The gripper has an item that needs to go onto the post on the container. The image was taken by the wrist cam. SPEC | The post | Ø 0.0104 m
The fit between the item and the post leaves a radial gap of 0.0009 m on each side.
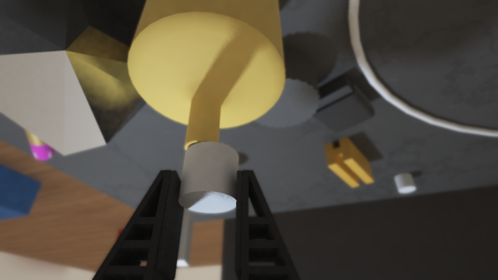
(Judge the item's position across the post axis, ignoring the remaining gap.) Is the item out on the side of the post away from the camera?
No
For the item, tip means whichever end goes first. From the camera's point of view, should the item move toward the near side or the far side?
Toward the far side.
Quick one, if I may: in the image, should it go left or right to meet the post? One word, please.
left
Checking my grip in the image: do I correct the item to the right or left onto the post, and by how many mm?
Left, 3 mm
